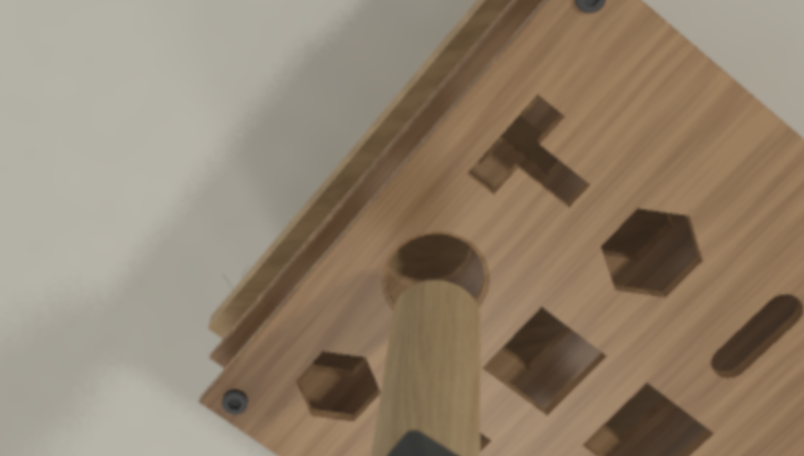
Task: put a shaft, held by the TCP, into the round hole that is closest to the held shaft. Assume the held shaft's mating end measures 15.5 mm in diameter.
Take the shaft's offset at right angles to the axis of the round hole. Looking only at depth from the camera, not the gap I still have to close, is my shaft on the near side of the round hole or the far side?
It's on the near side.
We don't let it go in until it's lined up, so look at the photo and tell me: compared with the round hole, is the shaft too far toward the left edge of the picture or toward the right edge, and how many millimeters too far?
Toward the left edge, 1.3 mm
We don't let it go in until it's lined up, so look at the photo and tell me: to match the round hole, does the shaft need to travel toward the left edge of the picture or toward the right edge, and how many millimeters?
Toward the right edge, 1.3 mm
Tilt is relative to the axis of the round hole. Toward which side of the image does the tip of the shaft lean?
Right
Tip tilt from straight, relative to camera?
5° toward the camera.
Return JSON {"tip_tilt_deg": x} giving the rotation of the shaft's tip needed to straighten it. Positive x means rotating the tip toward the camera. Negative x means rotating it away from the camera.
{"tip_tilt_deg": -5}
